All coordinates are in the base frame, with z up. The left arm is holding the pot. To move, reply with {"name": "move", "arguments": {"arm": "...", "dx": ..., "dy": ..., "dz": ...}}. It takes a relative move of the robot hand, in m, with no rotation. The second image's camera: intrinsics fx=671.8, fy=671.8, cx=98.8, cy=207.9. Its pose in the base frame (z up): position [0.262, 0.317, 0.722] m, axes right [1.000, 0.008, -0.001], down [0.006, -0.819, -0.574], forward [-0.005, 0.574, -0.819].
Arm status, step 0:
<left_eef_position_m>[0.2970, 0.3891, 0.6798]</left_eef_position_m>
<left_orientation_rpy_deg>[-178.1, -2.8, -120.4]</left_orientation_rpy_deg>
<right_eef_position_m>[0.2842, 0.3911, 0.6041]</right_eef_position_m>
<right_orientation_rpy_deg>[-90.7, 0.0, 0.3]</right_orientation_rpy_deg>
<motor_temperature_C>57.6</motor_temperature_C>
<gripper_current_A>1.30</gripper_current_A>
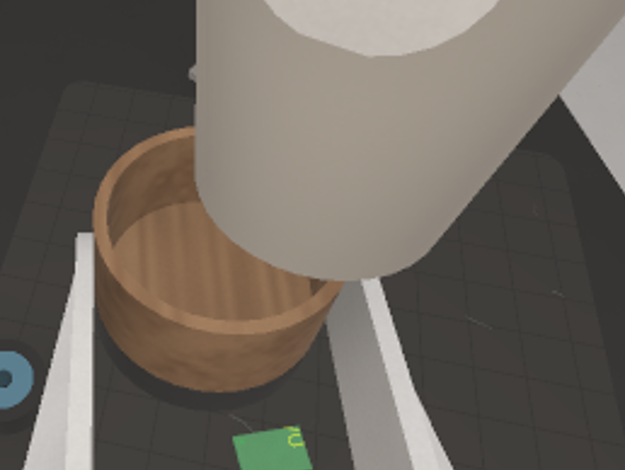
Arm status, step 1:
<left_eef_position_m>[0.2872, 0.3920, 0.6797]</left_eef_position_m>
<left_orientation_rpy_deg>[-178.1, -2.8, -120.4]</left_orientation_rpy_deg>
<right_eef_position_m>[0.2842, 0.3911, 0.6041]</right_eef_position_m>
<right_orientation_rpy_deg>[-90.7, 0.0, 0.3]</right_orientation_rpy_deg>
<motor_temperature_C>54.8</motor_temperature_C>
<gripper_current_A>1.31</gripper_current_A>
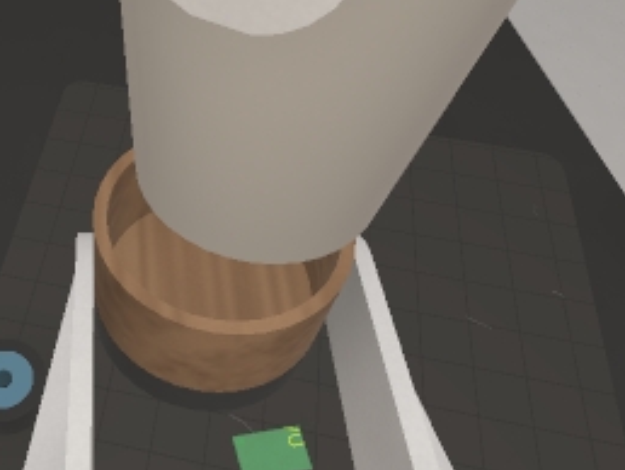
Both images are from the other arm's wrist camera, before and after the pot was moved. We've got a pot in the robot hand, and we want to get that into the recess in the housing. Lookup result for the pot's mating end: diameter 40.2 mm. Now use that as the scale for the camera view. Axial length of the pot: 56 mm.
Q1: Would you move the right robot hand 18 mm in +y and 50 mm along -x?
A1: {"name": "move", "arguments": {"arm": "right", "dx": -0.0500, "dy": 0.0180, "dz": 0.0000}}
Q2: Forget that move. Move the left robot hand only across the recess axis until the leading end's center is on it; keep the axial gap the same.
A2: {"name": "move", "arguments": {"arm": "left", "dx": -0.0030, "dy": 0.0016, "dz": -0.0001}}
